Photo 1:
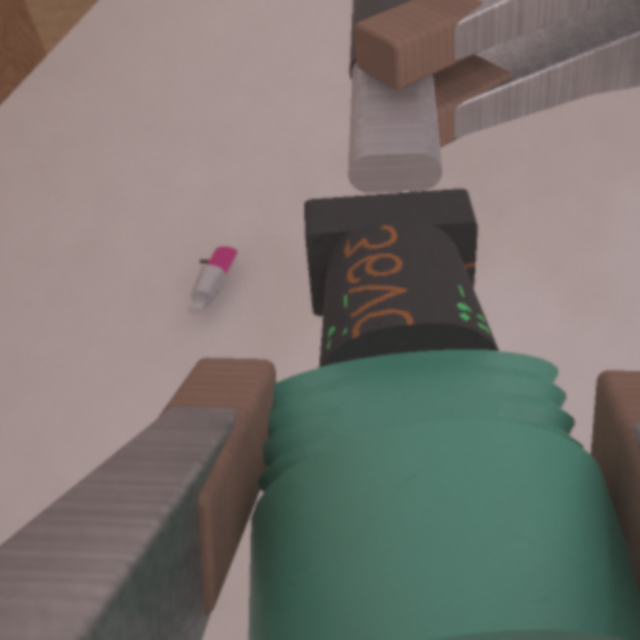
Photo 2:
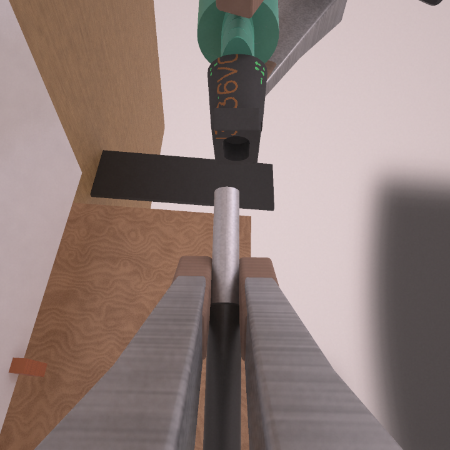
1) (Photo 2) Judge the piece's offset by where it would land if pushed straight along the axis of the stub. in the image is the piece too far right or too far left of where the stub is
too far right
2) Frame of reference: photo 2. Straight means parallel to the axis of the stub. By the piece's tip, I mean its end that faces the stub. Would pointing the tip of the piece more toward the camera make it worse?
No
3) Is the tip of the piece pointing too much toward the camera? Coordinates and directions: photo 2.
No
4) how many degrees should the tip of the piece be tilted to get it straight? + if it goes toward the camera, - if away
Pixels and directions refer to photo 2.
+5.0°
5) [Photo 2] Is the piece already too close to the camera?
No
